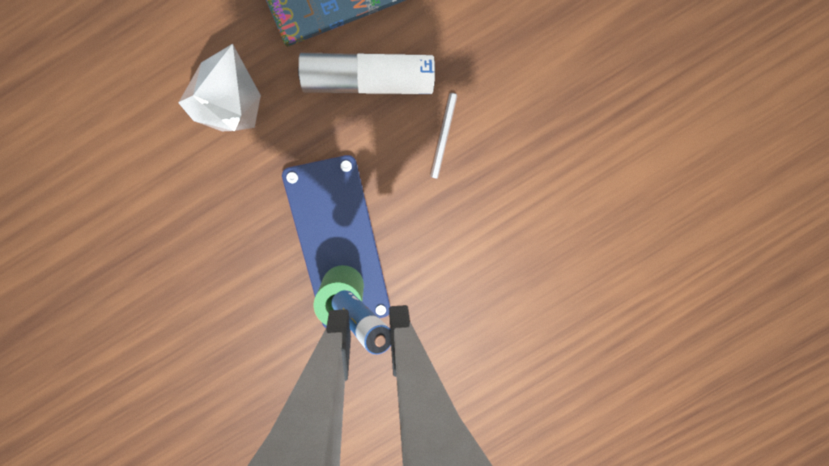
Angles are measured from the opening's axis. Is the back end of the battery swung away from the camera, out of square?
No
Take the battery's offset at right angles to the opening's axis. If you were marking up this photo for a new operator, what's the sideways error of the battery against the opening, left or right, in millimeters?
Right, 2 mm
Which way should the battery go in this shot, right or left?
It should go left.
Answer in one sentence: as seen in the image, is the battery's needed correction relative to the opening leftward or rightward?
Its needed correction is leftward.
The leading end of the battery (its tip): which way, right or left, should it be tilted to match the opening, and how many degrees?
Right, 19.1°
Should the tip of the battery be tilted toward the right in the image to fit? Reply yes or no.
yes
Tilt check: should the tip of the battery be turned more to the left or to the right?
right
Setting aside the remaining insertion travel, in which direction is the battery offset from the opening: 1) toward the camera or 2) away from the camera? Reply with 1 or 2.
1
